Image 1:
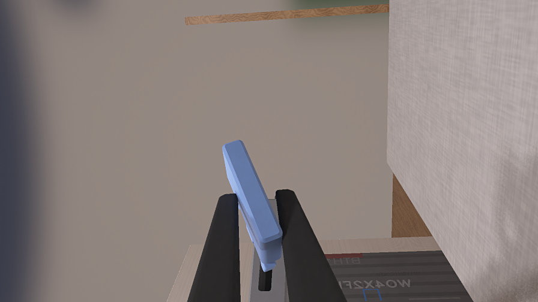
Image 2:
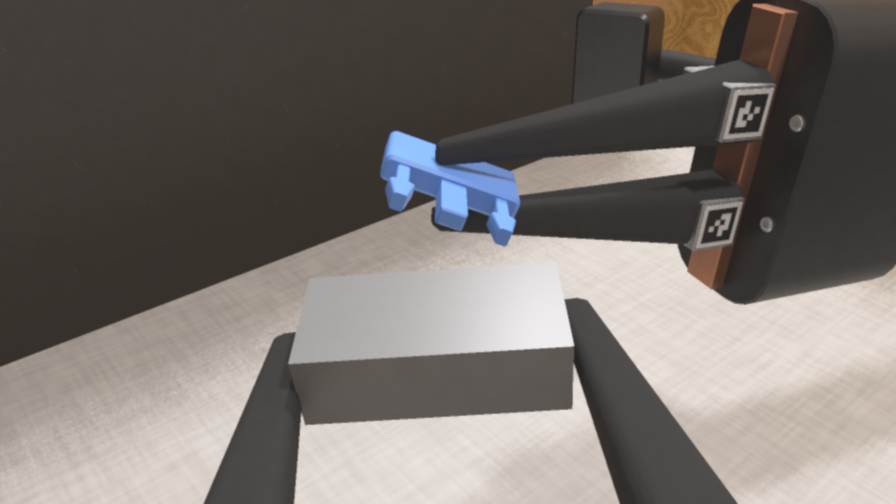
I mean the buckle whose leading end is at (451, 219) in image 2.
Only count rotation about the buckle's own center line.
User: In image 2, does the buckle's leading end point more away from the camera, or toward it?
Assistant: Toward
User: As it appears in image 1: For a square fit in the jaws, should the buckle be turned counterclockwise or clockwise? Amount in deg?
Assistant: 17 degrees clockwise
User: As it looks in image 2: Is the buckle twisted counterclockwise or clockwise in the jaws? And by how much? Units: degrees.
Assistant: 17 degrees clockwise
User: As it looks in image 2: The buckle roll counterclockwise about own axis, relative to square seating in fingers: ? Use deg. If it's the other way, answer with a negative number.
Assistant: -17
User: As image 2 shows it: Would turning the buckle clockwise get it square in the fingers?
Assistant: No
